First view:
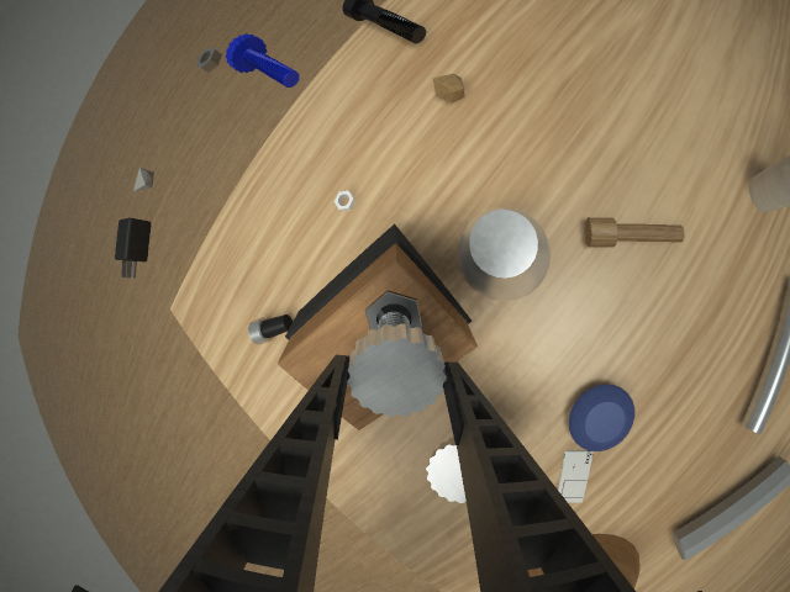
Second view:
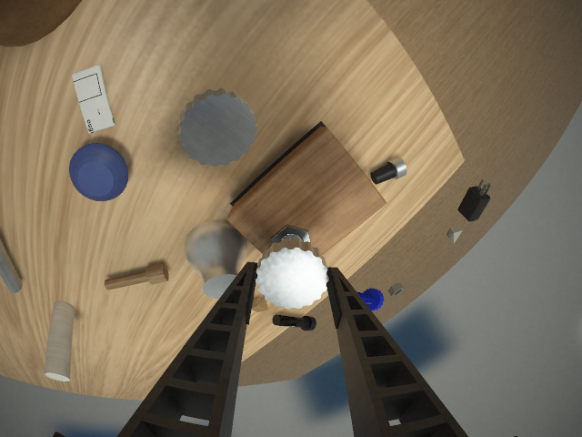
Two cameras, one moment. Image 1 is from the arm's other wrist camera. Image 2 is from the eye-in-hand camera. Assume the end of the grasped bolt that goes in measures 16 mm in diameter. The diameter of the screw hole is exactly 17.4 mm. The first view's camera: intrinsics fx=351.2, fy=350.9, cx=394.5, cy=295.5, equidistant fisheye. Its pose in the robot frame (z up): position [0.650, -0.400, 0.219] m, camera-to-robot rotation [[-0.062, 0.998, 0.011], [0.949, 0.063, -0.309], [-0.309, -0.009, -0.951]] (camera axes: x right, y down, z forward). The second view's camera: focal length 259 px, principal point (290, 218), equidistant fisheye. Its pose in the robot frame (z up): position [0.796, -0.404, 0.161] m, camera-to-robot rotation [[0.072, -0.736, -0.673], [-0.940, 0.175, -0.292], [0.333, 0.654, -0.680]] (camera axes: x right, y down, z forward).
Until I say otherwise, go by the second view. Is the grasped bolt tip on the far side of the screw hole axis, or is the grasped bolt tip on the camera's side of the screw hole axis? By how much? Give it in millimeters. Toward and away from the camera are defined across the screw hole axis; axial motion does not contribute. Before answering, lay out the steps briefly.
The second view: tip at (292, 244), screw hole at (291, 245)
The first view: tip at (393, 324), screw hole at (394, 319)
Let g be the gap along the axis, d the offset away from the second view's camera, and s the offset to the right in the second view
s ≈ 0.2 mm
In the second view it looks -0.7 mm out along the axis: 0.46 g + 0.89 d = -0.7
In the first view it looks 2.5 mm out along the axis: 0.43 g - 0.9 d + 0.01 s = 2.5
Solving: g = 2.0 mm, d = -1.8 mm
Answer: camera's side, 1.8 mm
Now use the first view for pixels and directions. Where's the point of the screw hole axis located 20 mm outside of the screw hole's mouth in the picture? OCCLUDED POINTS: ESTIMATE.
(394, 339)
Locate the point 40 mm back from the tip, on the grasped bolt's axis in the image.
(396, 373)
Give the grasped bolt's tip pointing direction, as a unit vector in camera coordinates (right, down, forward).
[-0.03, -0.41, 0.91]
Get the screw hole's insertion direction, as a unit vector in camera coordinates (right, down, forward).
[-0.01, -0.37, 0.93]
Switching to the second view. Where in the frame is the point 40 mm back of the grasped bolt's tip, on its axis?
(292, 275)
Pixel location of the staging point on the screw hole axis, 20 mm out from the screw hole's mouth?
(292, 260)
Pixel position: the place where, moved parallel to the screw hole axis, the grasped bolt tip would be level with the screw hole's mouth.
(291, 243)
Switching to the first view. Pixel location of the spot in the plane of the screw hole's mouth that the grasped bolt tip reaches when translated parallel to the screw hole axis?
(393, 323)
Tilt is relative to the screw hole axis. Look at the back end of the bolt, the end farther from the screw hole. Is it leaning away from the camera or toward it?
Away
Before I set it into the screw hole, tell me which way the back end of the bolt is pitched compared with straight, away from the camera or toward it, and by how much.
Away from the camera by 3°
